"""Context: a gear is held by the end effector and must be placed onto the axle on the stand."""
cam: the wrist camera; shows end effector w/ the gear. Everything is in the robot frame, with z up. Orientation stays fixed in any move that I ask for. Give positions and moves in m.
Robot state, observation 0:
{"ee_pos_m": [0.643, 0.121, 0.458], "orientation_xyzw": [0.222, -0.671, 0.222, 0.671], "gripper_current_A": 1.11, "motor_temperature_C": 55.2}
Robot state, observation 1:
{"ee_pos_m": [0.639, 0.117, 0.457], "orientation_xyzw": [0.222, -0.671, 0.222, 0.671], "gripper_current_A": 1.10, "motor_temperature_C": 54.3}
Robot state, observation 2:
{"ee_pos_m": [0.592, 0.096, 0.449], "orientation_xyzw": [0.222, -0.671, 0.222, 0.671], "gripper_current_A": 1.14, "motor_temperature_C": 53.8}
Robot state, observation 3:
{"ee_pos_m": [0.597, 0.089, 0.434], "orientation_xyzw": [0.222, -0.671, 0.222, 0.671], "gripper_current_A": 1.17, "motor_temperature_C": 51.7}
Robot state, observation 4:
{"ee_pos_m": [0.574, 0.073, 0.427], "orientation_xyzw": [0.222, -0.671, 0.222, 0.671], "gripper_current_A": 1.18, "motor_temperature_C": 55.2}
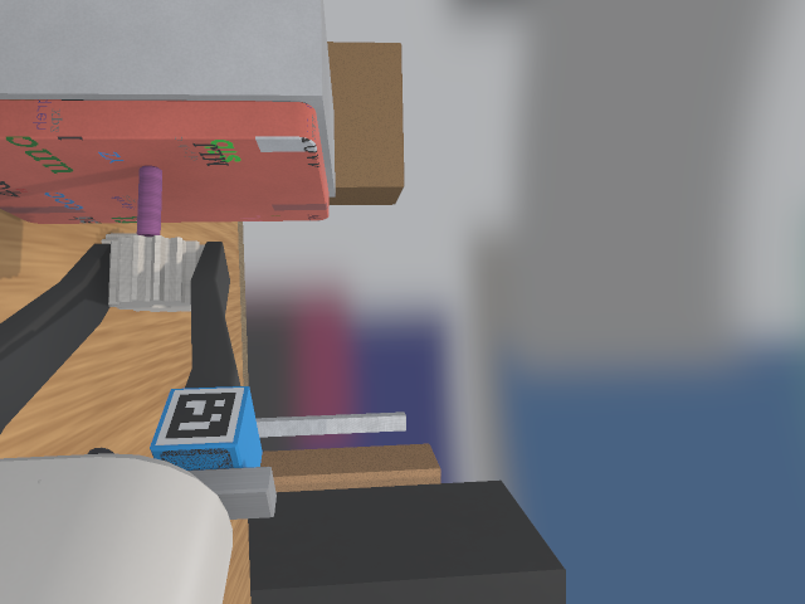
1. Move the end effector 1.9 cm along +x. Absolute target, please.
[0.593, 0.073, 0.427]

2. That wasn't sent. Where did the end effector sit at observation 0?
[0.643, 0.121, 0.458]
